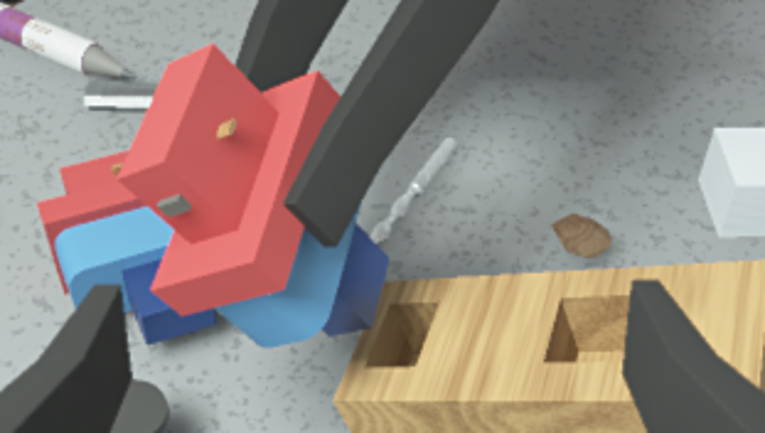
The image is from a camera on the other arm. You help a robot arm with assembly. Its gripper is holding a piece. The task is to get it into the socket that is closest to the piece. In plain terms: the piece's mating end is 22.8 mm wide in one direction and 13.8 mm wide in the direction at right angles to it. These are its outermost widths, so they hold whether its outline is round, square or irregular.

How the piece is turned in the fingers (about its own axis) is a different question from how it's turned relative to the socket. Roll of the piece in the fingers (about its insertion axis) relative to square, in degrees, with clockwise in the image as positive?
-12°

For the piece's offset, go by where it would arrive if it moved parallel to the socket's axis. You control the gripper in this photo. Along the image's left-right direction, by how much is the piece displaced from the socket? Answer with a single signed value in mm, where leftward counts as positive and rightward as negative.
+5.7 mm

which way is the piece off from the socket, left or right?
left

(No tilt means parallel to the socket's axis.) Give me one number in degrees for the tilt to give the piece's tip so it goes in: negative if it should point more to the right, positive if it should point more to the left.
+15°
